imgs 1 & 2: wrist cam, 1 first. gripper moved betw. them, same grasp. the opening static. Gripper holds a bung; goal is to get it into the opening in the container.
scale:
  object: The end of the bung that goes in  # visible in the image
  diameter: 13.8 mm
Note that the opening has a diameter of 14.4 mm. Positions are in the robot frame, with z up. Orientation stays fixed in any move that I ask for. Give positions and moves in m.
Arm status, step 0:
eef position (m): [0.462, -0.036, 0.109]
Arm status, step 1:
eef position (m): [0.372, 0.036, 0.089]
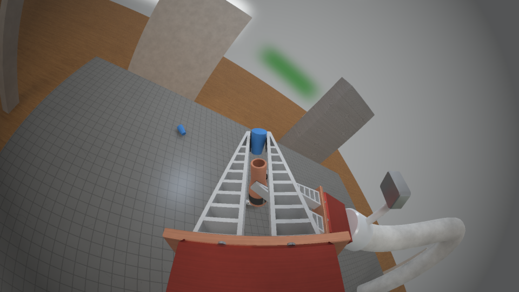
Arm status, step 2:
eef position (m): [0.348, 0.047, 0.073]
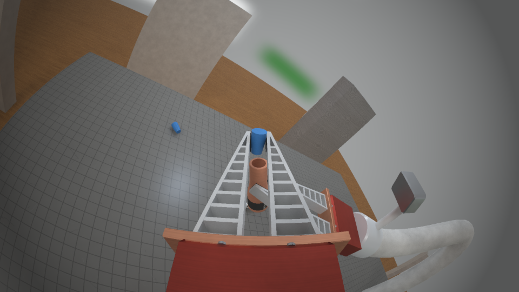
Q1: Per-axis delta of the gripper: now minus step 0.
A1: [-0.114, 0.083, -0.036]
